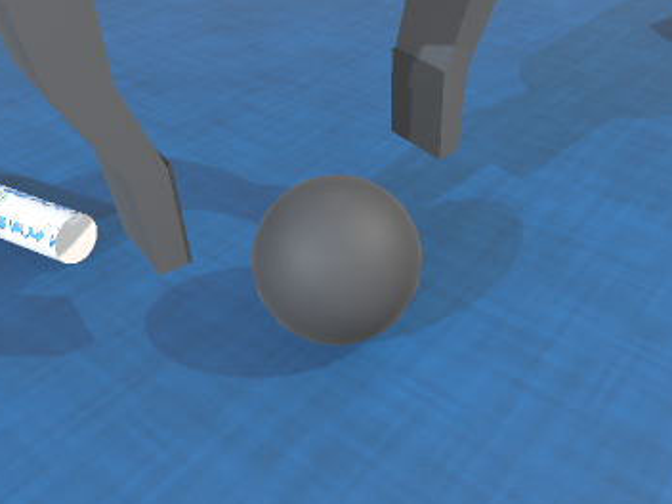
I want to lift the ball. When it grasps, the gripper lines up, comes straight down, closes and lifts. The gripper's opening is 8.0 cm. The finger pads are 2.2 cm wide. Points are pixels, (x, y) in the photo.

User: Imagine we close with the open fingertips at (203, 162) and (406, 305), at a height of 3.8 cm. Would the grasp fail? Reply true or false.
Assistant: true
